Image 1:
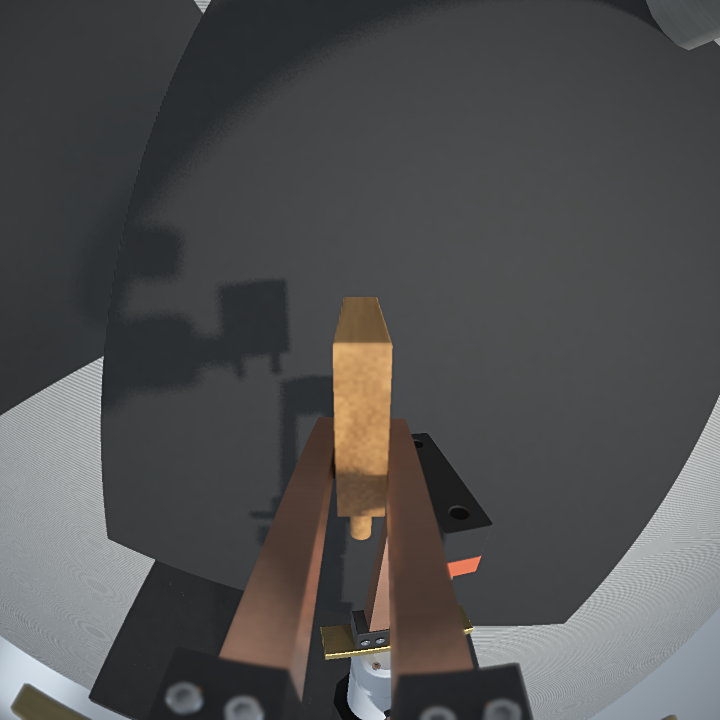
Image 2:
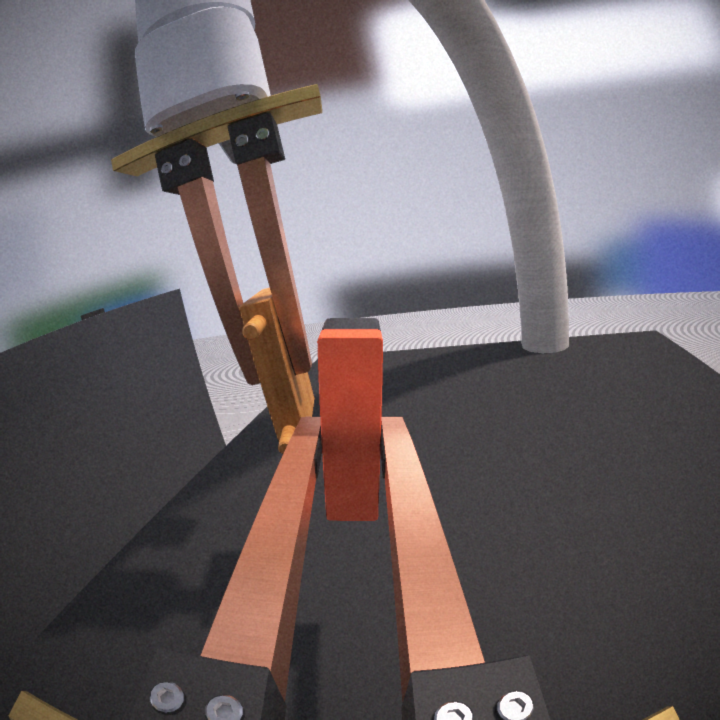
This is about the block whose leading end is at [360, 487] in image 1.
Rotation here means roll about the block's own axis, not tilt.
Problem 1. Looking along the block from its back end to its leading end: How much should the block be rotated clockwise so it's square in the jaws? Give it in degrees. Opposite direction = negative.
2
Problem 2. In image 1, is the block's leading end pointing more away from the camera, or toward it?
Away
